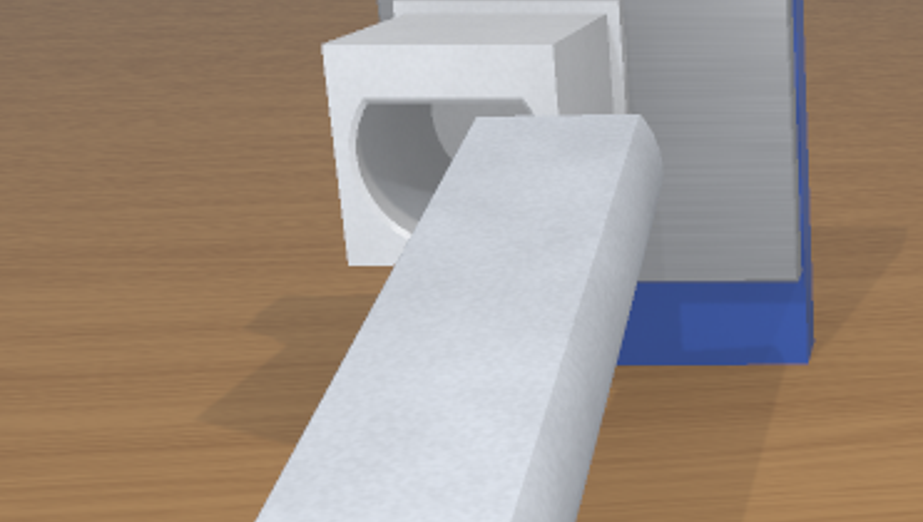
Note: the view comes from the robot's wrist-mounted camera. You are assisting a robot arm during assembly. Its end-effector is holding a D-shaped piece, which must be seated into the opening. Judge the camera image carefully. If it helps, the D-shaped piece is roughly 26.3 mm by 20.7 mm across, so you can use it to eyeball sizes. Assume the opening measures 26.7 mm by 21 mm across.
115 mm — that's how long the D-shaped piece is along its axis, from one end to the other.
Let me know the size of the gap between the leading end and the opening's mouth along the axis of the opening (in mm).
11
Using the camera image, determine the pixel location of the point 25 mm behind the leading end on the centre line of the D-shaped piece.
(532, 249)
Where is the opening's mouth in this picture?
(448, 157)
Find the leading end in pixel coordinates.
(565, 166)
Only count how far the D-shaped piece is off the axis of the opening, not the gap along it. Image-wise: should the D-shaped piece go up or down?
Down
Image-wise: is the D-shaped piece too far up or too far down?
Too far up
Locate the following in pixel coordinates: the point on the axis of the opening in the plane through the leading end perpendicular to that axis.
(423, 173)
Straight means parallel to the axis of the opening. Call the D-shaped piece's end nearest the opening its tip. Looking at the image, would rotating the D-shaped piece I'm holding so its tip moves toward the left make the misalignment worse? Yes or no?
Yes
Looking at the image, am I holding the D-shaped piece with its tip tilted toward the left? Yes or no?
Yes
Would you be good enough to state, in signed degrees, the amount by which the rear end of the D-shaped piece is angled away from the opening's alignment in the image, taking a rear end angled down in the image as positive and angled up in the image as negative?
+12°
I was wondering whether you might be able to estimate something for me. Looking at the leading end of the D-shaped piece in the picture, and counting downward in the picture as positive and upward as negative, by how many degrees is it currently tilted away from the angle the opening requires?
-12°
